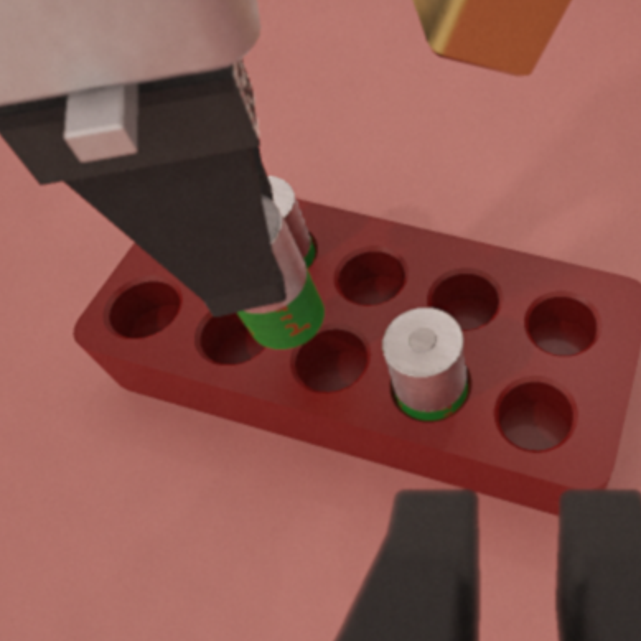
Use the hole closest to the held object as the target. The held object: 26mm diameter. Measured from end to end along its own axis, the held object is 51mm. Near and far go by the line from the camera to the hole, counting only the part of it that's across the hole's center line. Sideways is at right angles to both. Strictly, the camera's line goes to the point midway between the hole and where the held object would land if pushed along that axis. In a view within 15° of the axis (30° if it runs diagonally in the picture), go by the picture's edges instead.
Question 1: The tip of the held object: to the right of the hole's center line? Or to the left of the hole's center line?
Left
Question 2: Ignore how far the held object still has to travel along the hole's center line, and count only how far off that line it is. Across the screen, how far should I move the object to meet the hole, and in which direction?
8 mm to the right
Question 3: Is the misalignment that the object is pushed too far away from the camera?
Yes
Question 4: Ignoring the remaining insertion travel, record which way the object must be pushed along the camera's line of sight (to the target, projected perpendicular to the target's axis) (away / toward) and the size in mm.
Toward, 8 mm
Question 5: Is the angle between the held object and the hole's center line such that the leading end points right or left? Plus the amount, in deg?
Right, 2°
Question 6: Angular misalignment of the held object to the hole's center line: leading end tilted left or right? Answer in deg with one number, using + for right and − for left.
2
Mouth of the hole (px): (330,357)
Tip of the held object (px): (287,317)
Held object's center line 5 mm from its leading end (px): (283,309)
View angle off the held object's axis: 36°
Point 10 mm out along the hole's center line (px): (324,343)
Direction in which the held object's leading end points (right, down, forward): [0.03, 0.51, 0.86]
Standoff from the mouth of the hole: 23 mm
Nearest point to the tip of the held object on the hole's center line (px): (317,325)
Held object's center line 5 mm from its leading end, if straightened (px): (283,309)
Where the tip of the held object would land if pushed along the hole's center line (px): (303,349)
